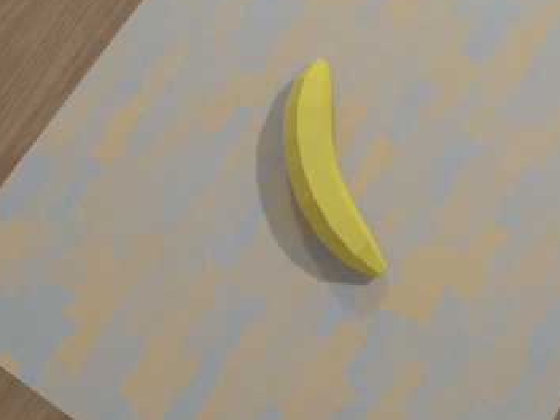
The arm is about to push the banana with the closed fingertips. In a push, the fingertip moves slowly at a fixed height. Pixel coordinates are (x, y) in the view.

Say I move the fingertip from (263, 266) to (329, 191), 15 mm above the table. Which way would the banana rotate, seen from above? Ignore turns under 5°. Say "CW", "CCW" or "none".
CCW
